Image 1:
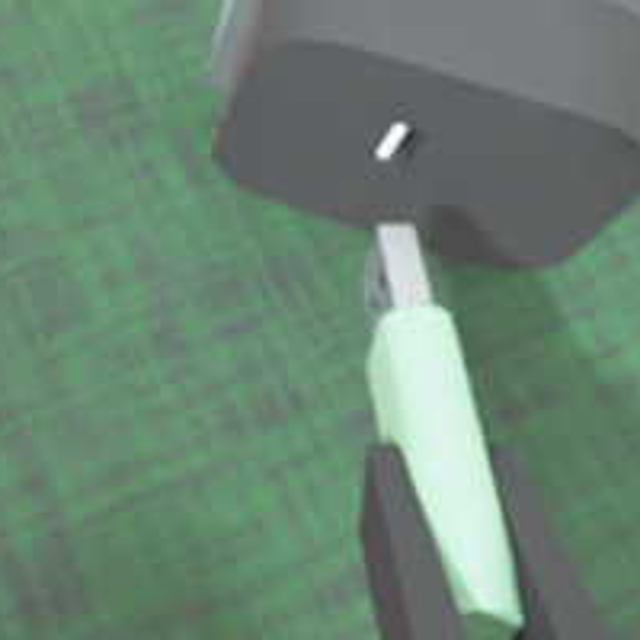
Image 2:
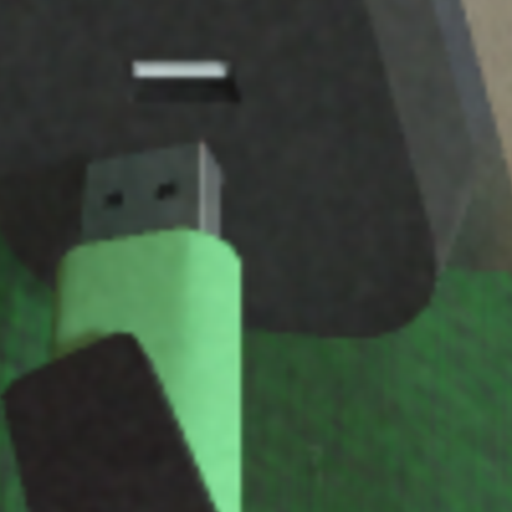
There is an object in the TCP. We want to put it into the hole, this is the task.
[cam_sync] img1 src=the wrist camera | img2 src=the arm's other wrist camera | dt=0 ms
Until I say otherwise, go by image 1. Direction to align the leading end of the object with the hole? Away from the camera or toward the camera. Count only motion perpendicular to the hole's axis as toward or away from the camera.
away
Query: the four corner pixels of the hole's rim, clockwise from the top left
(392, 123), (429, 134), (401, 172), (367, 162)
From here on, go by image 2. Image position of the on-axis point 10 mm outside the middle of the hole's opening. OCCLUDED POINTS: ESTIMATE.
(144, 130)
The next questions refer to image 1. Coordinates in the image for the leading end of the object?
(387, 252)
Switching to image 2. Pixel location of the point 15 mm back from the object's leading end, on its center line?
(146, 291)
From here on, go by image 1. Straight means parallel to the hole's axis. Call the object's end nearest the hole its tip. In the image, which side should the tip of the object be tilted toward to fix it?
Right
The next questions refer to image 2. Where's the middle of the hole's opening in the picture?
(178, 82)
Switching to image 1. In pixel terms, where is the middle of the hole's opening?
(397, 148)
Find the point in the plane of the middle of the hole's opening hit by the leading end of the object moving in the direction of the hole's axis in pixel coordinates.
(405, 139)
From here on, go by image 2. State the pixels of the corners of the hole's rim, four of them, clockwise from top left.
(116, 61), (229, 61), (241, 103), (129, 102)
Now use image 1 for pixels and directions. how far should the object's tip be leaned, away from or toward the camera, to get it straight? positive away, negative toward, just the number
-9°
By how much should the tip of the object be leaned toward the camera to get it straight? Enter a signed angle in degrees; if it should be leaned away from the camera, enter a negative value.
9°
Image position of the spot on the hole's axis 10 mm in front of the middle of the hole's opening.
(386, 215)
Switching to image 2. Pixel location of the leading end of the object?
(153, 166)
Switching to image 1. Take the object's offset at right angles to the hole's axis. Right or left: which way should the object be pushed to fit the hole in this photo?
It should be pushed to the left.
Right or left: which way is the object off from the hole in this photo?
It's off to the right.
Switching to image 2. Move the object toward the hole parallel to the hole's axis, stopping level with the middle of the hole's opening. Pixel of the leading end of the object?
(207, 83)
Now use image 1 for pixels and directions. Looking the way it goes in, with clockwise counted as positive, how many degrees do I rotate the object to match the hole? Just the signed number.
+6
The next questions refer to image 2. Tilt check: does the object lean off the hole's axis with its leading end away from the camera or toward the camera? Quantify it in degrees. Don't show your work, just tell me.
4 degrees toward
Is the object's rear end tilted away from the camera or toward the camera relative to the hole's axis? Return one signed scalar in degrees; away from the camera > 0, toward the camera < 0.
+4
